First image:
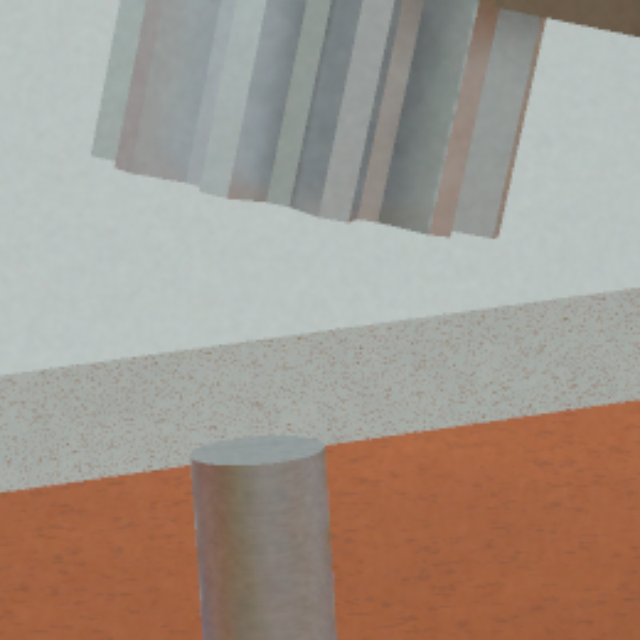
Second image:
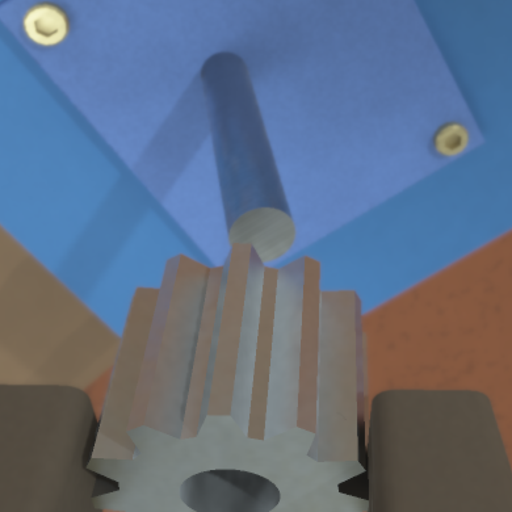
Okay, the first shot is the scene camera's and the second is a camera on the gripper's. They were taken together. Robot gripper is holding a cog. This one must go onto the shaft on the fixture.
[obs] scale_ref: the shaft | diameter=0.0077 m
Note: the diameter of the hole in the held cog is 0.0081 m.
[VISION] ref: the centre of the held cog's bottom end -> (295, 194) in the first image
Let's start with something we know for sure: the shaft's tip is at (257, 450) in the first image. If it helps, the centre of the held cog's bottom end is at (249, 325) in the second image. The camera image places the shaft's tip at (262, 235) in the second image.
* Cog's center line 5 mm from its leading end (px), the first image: (313, 103)
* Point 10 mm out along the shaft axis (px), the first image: (245, 273)
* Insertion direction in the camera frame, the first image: [0.08, 0.95, 0.32]
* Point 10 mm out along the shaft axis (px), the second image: (275, 292)
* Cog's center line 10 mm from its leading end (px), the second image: (238, 418)
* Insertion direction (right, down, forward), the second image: [-0.22, -0.49, 0.84]
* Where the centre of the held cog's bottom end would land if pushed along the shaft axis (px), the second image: (233, 239)
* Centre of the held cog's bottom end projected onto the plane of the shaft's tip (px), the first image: (310, 451)

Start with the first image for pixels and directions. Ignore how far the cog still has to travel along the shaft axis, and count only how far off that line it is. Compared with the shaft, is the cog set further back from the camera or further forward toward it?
Further forward

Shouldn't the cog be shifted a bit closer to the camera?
No

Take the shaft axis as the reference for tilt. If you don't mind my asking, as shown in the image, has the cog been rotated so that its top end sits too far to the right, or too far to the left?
Its top end sits 15° too far to the right.

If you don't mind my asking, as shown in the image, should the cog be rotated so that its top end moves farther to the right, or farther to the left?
Its top end should move 15° farther to the left.

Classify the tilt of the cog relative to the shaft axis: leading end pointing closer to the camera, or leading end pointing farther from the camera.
Closer

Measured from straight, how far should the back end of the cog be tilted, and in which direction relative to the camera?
3°, toward the camera

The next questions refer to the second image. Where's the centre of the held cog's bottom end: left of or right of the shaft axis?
Left

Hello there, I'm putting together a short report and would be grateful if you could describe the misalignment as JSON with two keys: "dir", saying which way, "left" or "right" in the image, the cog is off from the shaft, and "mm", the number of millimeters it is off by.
{"dir": "left", "mm": 3.2}
